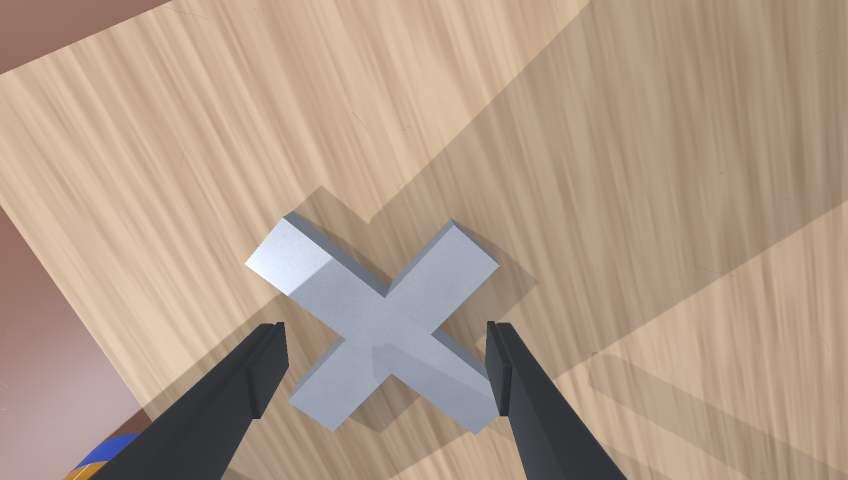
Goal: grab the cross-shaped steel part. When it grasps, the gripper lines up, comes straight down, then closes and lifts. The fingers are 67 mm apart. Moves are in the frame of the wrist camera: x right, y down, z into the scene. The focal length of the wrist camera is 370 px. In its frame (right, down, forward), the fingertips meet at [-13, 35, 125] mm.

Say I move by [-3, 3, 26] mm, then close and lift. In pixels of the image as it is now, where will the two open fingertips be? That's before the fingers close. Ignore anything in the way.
[304, 334] and [468, 333]

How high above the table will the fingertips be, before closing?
7 mm

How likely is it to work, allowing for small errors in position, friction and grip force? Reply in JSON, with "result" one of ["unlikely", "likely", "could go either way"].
{"result": "could go either way"}

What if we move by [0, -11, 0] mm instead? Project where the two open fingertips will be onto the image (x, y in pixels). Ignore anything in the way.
[287, 312] and [485, 311]
